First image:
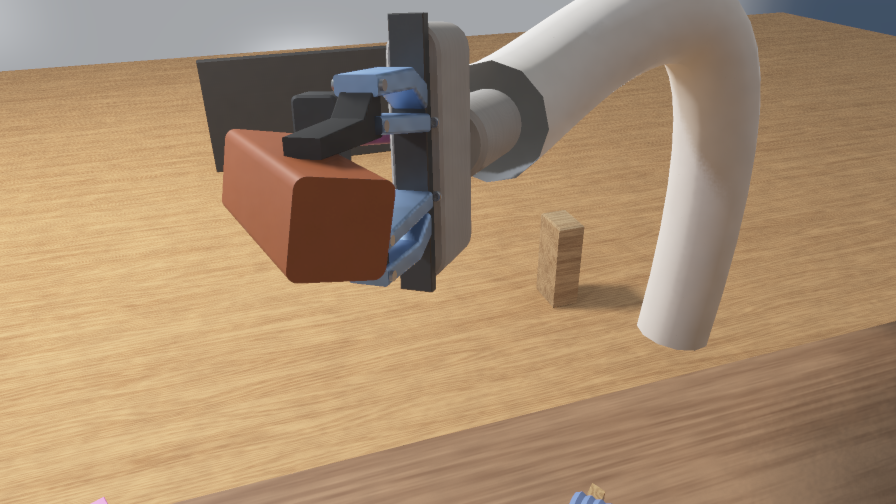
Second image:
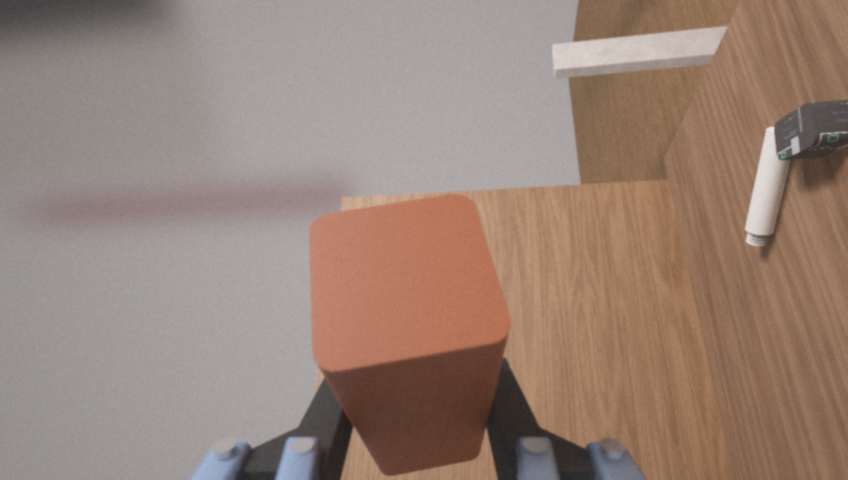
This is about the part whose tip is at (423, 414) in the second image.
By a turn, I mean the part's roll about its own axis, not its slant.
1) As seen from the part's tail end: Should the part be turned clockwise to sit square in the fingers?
yes

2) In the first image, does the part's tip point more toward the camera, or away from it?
toward

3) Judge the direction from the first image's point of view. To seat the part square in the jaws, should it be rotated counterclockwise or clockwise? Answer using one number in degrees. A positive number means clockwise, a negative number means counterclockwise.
-9.7
